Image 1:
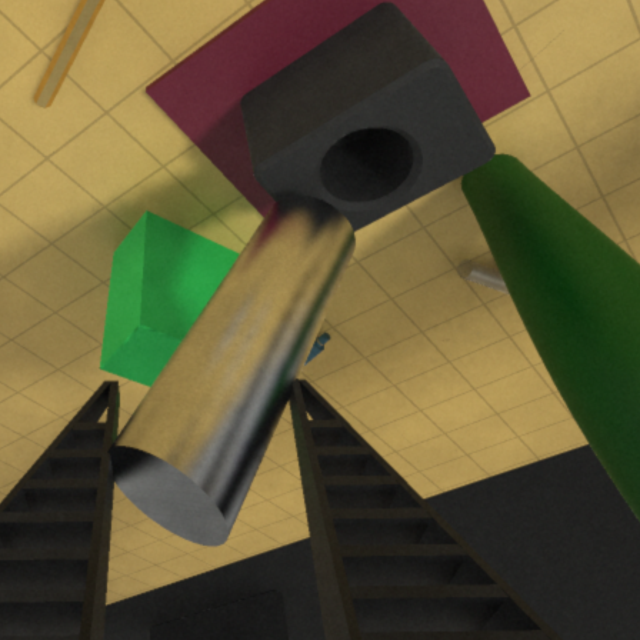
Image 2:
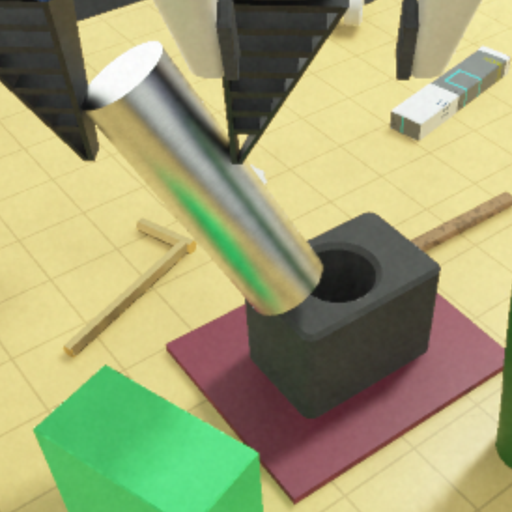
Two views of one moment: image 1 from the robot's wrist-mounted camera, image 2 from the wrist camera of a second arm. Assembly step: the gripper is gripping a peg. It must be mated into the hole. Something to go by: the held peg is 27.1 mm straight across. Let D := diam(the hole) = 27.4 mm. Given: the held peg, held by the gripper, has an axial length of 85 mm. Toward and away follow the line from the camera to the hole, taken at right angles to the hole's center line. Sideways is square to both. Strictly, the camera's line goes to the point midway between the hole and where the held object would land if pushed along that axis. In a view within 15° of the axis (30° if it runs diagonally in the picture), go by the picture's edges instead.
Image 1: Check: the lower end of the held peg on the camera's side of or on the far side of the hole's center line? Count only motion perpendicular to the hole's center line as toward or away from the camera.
Far side
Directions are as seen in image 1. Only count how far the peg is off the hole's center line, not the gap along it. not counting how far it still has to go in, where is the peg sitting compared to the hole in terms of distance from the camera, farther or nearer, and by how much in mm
farther, 8 mm
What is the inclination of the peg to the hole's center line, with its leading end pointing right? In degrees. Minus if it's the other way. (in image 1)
27
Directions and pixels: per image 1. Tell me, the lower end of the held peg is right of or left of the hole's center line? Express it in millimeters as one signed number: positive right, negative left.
-22
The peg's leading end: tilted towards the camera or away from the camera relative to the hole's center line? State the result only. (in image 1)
Away
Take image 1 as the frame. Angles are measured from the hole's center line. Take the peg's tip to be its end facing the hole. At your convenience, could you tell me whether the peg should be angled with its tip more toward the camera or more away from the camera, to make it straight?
Toward
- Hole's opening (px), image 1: (368, 170)
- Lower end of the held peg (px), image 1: (309, 233)
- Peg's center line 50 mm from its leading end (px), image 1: (240, 359)
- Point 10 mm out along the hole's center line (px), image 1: (378, 191)
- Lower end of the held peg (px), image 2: (286, 283)
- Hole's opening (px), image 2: (337, 271)
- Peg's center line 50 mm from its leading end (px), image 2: (198, 172)
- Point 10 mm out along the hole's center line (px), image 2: (338, 249)
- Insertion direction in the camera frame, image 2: [0.00, 0.67, 0.75]
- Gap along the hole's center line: 9 mm
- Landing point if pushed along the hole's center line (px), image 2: (287, 302)
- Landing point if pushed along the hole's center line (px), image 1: (303, 213)
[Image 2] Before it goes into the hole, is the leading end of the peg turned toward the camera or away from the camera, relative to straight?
toward
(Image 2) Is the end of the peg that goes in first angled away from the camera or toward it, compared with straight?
toward
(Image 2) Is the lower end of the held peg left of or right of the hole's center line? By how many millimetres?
Left, 17 mm
